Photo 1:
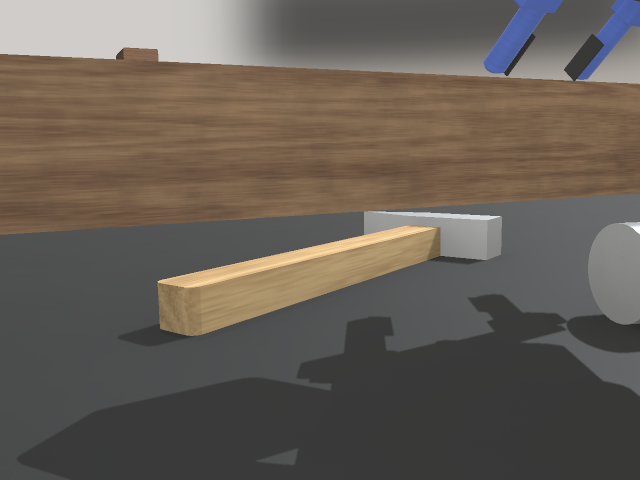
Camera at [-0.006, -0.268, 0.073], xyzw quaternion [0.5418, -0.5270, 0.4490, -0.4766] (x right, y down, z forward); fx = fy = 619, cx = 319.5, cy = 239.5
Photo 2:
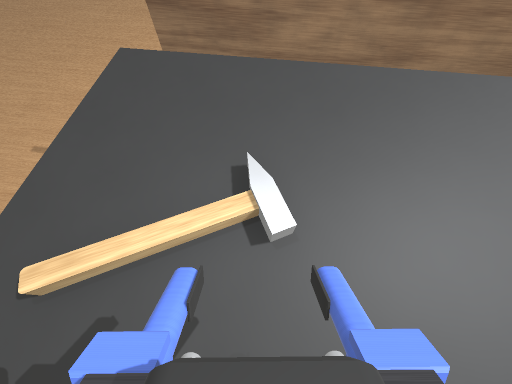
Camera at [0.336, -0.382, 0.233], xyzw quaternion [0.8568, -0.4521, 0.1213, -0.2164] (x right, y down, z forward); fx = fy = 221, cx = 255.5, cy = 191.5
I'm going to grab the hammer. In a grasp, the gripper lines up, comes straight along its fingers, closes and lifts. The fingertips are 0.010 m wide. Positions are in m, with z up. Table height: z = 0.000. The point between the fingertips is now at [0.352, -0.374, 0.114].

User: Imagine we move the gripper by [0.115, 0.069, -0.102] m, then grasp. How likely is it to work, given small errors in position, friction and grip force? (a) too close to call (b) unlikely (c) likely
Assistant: a

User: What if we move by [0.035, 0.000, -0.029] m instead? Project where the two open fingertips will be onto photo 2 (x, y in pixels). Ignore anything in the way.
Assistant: [245, 236] and [324, 235]

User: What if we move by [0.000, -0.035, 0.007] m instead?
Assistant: [261, 318] and [386, 317]
